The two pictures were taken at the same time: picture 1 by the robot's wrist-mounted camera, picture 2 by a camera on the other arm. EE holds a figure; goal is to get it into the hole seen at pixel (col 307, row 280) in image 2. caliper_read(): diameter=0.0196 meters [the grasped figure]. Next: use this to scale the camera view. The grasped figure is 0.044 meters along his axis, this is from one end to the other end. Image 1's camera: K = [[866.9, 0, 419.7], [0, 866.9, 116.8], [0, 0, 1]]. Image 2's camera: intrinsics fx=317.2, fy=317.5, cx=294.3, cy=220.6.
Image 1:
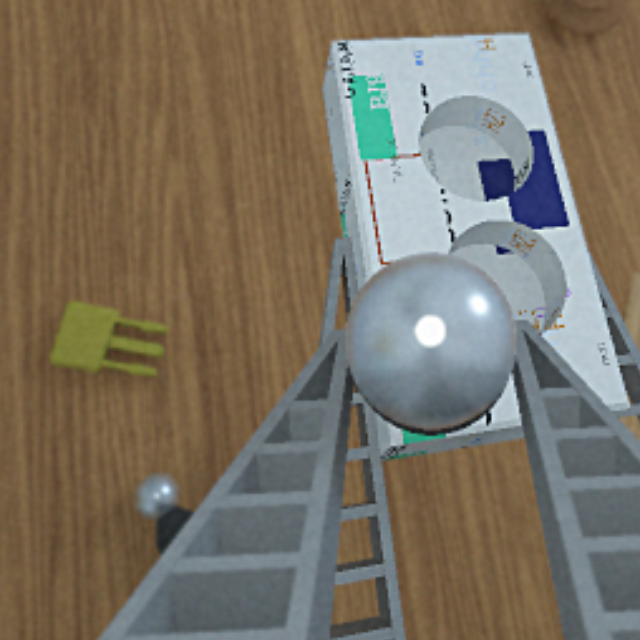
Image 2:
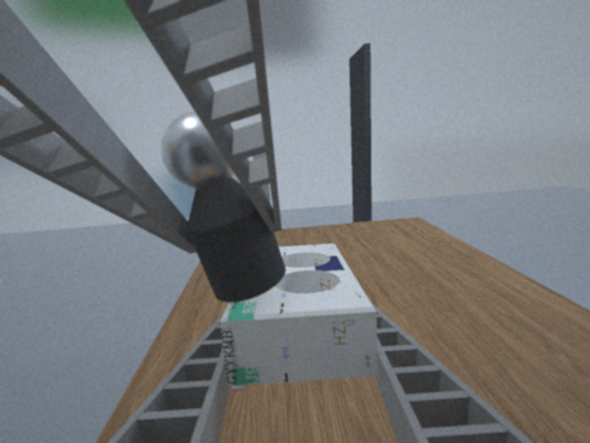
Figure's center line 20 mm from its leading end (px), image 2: (224, 211)
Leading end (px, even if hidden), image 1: (431, 357)
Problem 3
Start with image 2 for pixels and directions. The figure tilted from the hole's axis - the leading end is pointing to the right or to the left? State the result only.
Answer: Right
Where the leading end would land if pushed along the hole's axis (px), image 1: (425, 366)
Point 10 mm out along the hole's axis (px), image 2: (305, 248)
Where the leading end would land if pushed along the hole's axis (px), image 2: (252, 299)
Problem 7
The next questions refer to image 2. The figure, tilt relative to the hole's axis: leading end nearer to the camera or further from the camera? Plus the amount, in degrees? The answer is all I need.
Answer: 8 degrees further
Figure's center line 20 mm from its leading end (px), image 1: (431, 348)
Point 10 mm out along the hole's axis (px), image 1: (524, 257)
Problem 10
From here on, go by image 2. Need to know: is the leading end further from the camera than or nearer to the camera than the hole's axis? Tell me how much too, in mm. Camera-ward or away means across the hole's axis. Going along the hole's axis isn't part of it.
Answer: 11 mm nearer
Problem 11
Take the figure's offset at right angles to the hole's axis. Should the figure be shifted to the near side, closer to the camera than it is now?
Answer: No
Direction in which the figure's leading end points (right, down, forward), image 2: [0.28, 0.91, 0.30]
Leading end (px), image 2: (251, 281)
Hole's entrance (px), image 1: (506, 279)
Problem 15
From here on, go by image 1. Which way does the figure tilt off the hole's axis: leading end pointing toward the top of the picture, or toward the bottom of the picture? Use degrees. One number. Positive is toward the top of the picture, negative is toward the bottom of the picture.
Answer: 10
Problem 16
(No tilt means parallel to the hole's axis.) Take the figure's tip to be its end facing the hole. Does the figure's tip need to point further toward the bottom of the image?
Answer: Yes
